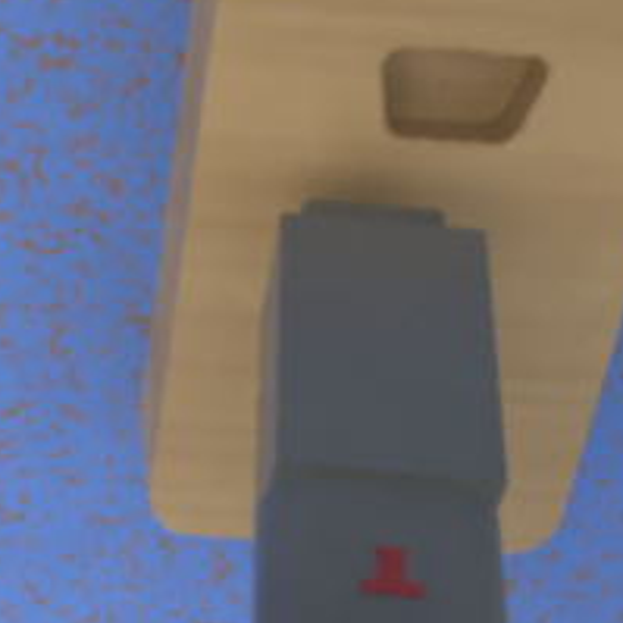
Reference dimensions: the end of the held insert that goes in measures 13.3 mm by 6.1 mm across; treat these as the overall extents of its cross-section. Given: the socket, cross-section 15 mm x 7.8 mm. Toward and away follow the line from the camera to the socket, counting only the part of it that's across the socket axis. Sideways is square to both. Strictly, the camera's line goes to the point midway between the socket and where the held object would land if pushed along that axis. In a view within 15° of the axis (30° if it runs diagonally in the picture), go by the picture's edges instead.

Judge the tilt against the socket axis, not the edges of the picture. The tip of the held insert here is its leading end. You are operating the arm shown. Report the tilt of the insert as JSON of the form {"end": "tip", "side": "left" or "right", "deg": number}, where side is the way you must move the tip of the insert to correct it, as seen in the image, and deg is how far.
{"end": "tip", "side": "left", "deg": 14}
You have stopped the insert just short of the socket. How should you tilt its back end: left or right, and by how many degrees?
Right, 14°
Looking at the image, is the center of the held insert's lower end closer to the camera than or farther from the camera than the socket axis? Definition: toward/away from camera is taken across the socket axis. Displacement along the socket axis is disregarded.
farther
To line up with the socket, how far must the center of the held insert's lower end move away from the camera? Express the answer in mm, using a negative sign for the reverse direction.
-4.6
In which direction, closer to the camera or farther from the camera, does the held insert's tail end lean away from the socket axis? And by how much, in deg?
10 degrees farther
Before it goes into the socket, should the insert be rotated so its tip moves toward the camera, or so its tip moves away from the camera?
It should be rotated so its tip moves away from the camera.
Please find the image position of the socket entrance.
(460, 99)
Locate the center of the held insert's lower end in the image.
(368, 230)
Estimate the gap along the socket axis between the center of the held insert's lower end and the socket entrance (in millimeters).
3.2
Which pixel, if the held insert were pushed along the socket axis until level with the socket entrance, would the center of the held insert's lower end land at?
(362, 218)
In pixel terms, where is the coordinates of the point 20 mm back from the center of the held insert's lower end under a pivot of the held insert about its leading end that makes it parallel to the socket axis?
(405, 314)
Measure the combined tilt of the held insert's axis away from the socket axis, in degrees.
17
